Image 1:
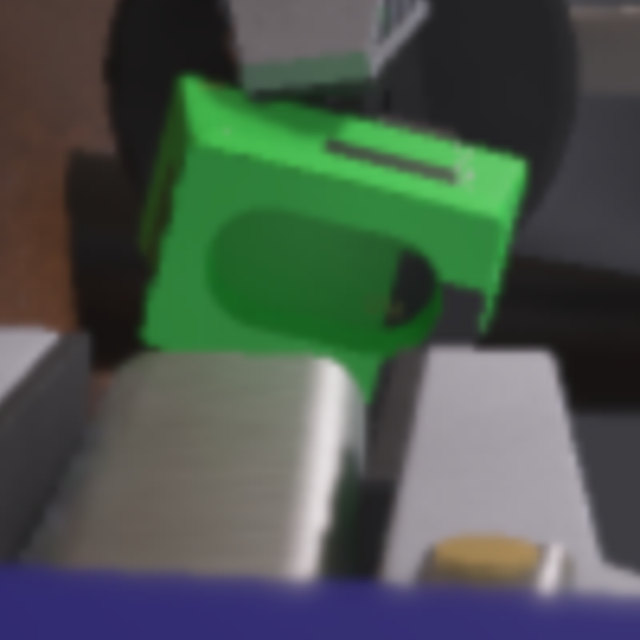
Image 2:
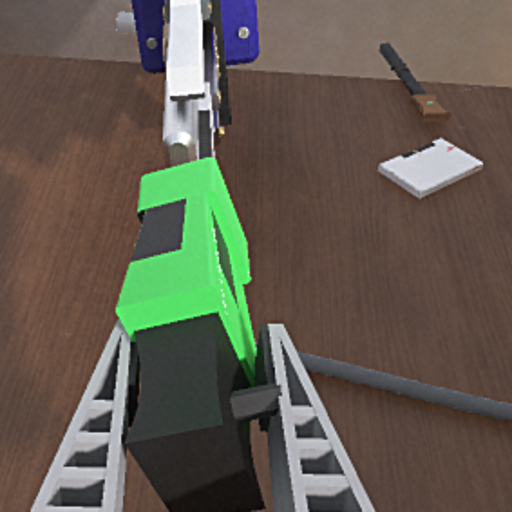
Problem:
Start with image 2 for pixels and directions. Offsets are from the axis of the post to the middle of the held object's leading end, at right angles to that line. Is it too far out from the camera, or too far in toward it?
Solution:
Too far in toward the camera, 6.2 mm.

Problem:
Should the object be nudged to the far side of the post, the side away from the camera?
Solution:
Yes

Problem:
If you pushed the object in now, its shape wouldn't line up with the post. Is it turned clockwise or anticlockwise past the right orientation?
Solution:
It's turned anticlockwise past it.

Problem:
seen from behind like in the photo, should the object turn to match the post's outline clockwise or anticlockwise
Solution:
clockwise

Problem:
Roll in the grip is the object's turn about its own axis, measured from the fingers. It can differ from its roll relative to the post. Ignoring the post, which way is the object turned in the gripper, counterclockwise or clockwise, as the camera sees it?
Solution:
It's turned counterclockwise in the gripper.

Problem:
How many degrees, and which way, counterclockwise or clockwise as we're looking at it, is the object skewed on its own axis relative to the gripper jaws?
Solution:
21 degrees counterclockwise

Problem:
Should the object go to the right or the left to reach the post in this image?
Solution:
The left
